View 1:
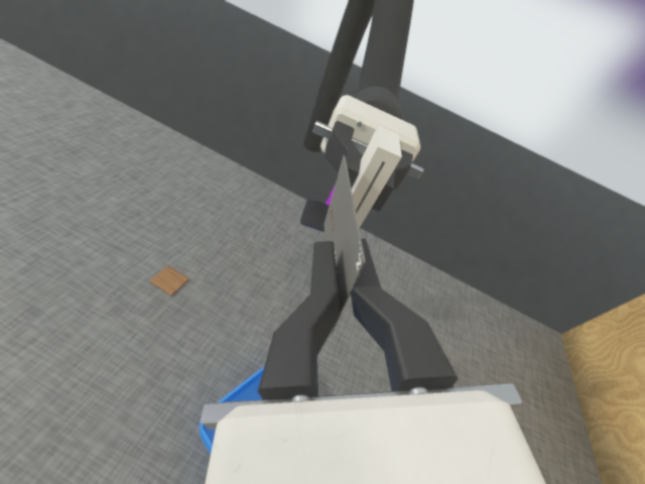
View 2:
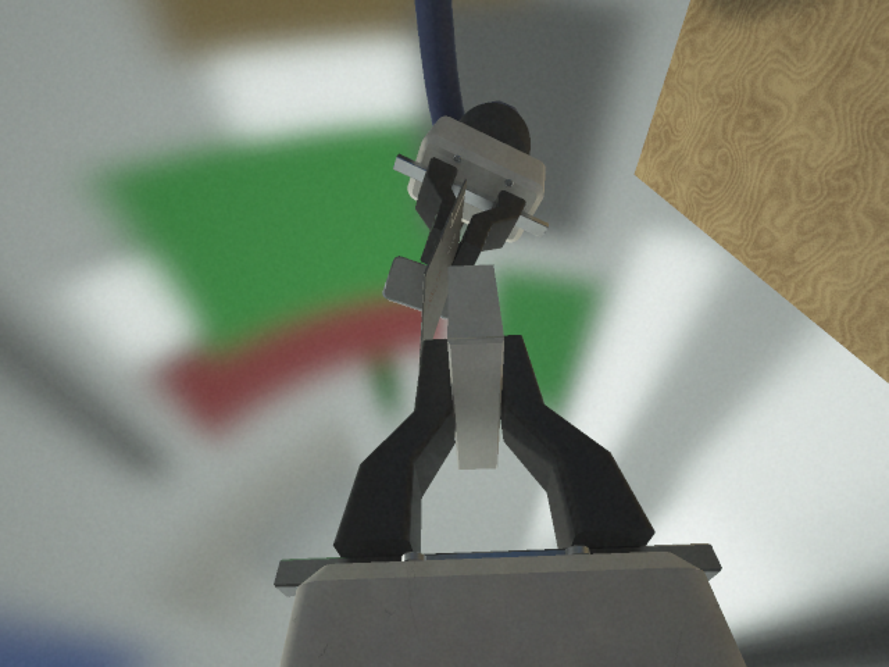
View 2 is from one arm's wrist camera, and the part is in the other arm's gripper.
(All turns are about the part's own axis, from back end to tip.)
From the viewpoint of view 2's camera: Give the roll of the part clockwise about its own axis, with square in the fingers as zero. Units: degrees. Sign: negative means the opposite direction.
-16
